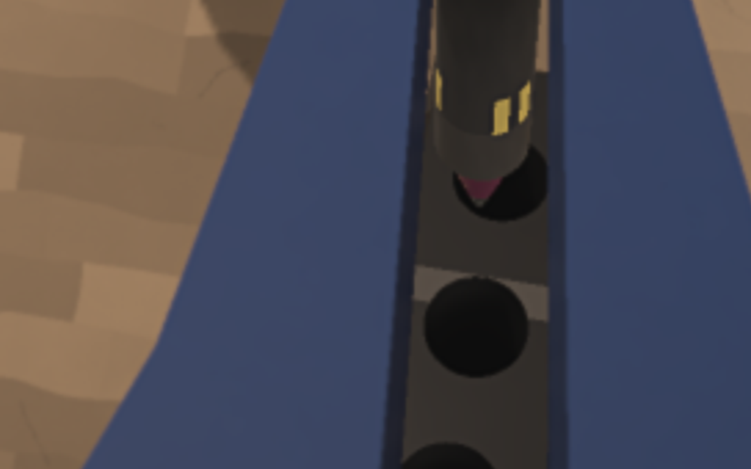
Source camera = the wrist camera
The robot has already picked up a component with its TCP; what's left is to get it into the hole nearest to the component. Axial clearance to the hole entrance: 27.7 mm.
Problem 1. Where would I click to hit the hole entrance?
[476, 325]

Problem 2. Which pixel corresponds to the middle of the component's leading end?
[478, 202]

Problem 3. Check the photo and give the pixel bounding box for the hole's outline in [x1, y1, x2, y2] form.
[423, 276, 528, 377]

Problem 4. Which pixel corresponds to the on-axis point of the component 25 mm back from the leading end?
[486, 38]

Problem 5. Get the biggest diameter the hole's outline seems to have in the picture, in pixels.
106 px

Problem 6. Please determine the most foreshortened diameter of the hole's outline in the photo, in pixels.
101 px

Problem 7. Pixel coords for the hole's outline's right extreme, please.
[528, 328]

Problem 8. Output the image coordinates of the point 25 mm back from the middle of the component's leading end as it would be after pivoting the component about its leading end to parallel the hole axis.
[484, 36]

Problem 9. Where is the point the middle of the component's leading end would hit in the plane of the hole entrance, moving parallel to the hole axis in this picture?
[473, 348]

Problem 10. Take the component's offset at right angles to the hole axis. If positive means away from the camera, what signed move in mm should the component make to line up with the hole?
+2.4 mm

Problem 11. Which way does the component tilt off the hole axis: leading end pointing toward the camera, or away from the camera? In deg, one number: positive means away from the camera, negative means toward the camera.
0
